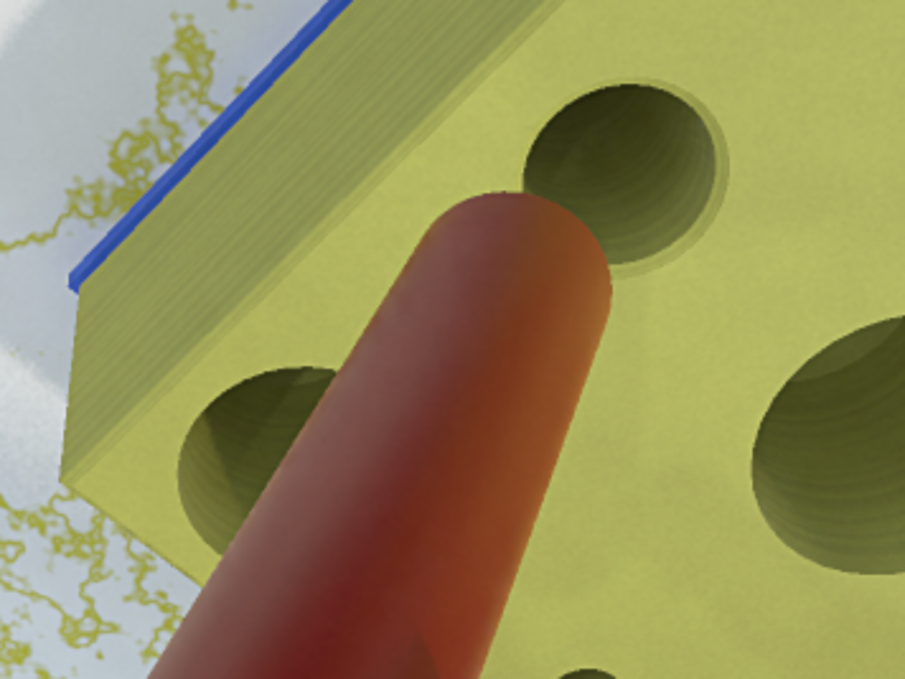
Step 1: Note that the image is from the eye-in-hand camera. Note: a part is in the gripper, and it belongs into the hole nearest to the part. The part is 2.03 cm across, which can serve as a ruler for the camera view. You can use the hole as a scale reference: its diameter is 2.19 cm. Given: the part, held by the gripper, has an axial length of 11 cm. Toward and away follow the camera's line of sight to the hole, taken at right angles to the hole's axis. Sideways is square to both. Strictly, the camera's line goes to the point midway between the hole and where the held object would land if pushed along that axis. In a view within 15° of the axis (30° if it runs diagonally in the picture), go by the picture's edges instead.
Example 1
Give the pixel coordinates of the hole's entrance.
[620, 181]
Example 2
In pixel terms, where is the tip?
[512, 282]
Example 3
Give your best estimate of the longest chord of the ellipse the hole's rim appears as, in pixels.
200
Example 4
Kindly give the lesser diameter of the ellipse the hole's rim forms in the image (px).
174
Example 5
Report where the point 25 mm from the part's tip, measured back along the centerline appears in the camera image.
[464, 381]
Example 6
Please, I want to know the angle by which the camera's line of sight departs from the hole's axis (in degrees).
26
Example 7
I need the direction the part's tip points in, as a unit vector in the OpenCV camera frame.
[0.30, -0.47, 0.83]
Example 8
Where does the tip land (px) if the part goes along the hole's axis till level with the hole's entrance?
[476, 164]
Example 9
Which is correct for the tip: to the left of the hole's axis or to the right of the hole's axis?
left
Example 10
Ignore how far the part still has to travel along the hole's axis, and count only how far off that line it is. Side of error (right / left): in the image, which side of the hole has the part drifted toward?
Left
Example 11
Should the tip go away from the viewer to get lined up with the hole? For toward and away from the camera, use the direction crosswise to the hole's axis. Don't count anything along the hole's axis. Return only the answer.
yes
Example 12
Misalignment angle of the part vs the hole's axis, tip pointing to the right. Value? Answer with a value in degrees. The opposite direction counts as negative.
14
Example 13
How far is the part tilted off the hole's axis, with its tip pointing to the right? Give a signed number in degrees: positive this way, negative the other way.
14
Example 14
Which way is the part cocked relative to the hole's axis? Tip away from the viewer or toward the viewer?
away
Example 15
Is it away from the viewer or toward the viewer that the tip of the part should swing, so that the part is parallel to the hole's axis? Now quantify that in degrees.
11° toward
